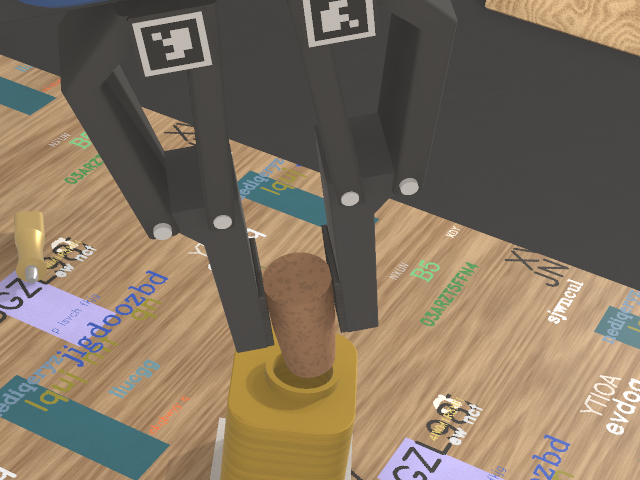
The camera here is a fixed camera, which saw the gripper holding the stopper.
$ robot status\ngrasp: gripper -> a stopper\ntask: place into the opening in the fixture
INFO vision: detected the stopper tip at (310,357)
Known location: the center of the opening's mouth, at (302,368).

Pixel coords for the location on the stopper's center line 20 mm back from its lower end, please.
(302,314)
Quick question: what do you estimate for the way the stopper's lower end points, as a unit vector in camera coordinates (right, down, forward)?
[0.10, 0.67, 0.74]
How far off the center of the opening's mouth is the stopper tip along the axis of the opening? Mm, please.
8.7 mm
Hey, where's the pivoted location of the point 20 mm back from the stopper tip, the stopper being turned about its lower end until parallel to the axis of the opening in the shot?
(317,303)
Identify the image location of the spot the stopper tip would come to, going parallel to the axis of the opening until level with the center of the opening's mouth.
(306,379)
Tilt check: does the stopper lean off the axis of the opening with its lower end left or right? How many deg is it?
11 degrees right
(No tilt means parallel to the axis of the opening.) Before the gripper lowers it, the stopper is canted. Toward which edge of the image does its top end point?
Left
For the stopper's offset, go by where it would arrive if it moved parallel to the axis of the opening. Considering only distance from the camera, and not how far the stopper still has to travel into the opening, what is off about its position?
It is too close to the camera
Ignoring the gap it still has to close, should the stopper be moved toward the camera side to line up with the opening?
No
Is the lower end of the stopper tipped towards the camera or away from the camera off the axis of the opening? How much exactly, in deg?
14 degrees away
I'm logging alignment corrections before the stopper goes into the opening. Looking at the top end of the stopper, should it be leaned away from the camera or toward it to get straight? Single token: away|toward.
away
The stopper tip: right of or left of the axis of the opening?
right
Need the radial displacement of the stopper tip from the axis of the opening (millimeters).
5.2
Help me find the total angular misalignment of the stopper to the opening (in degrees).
18
